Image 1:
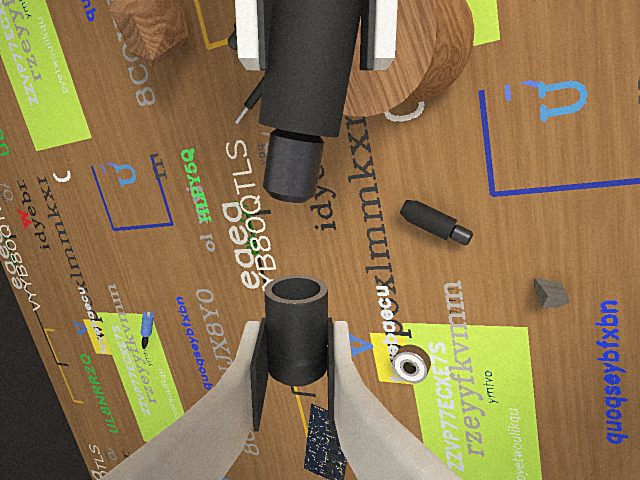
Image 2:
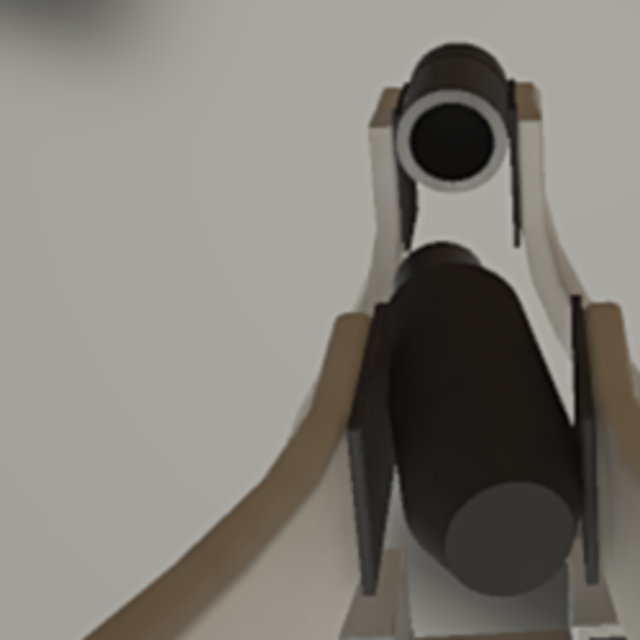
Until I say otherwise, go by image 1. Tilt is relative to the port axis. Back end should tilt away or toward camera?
toward
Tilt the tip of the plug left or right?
Right
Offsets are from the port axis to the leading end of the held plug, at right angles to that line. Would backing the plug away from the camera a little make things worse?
No
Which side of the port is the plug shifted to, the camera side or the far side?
The camera side, 8 mm.
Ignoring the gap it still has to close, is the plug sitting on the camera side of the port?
Yes
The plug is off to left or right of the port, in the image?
Left
